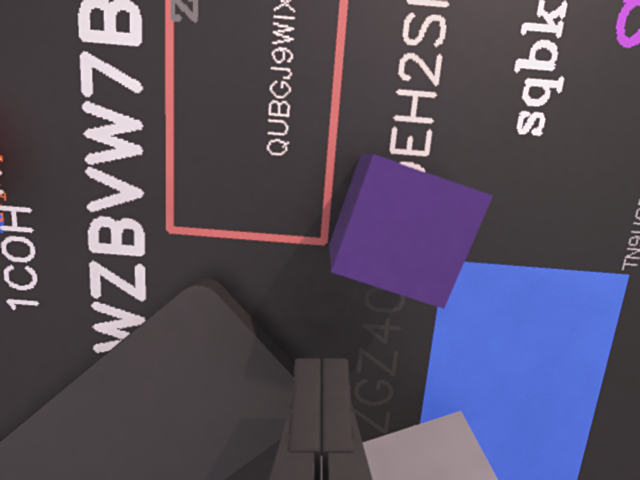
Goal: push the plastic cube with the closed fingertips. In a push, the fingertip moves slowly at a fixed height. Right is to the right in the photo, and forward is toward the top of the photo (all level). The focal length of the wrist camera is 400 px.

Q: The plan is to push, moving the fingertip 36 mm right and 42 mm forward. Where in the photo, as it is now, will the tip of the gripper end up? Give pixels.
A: (434, 257)

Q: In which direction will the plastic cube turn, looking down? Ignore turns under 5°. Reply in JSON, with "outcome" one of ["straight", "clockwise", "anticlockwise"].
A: {"outcome": "anticlockwise"}
